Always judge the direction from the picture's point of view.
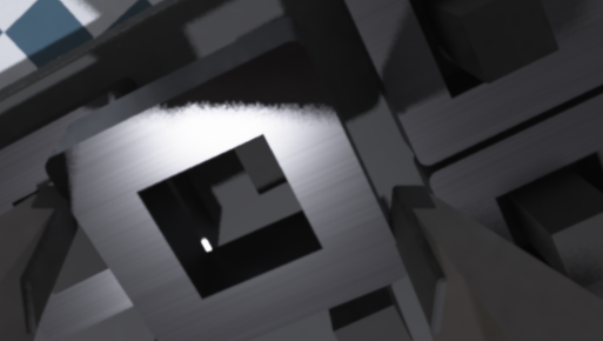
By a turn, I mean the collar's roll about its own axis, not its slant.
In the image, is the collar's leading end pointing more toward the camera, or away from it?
Away
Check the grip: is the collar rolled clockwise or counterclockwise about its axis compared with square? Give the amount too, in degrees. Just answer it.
26.8° counterclockwise
